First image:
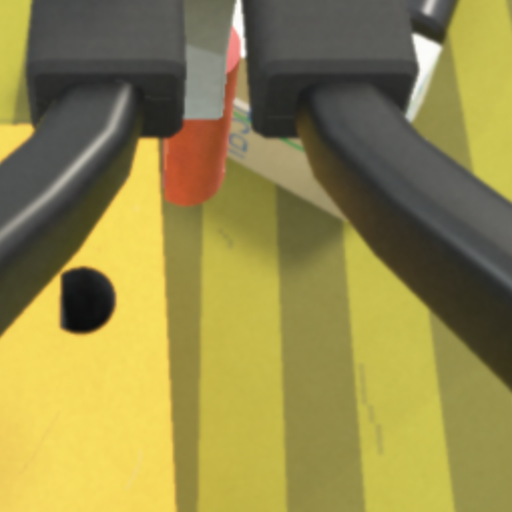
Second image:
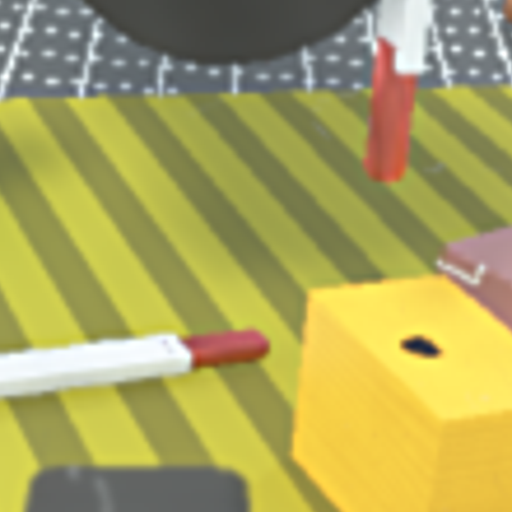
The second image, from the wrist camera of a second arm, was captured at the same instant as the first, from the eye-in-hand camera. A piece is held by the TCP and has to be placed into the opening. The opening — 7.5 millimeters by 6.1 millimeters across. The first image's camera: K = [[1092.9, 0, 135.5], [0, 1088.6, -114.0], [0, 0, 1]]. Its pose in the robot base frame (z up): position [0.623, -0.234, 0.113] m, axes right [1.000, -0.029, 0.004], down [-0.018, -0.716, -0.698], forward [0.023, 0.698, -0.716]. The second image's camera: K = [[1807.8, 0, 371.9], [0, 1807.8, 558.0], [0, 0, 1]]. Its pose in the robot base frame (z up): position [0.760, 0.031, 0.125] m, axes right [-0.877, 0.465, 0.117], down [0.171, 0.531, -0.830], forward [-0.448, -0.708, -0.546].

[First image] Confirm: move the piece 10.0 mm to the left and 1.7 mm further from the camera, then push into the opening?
Yes. It's already straight, so go ahead.
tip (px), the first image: (184, 179)
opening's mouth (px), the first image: (81, 299)
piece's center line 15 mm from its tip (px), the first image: (193, 83)
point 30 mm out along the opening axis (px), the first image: (70, 154)
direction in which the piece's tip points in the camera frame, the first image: [-0.01, 0.69, 0.72]
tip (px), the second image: (384, 176)
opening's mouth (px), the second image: (423, 346)
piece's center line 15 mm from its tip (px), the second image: (396, 76)
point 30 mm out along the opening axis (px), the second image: (450, 166)
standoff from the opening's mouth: 28.5 mm
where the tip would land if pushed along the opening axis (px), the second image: (362, 349)
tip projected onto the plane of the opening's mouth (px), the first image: (175, 314)
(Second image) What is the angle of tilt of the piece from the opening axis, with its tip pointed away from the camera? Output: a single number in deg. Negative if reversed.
0
